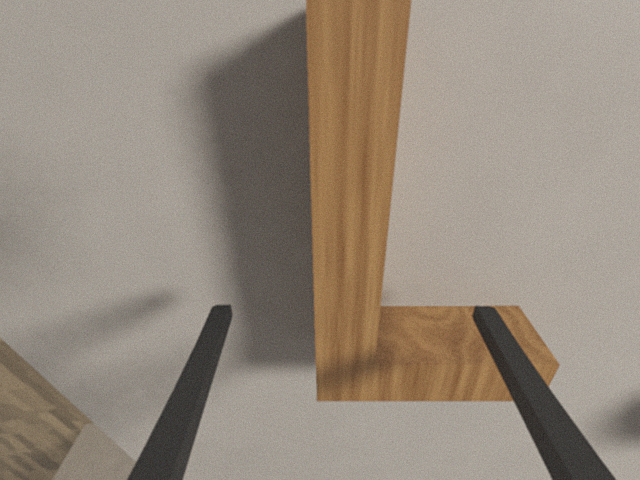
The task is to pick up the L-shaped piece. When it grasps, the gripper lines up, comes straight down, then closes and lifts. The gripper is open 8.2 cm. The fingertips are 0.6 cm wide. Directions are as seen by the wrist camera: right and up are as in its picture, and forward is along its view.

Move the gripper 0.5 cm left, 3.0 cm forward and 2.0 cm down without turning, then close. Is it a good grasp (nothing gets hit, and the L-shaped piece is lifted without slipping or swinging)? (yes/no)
no

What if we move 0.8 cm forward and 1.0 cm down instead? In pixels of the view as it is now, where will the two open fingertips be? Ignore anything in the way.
[237, 333] and [464, 334]

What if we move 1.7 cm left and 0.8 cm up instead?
[181, 287] and [422, 288]

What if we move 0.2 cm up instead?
[231, 304] and [473, 305]

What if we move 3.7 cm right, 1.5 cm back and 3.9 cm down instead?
[342, 451] and [617, 453]
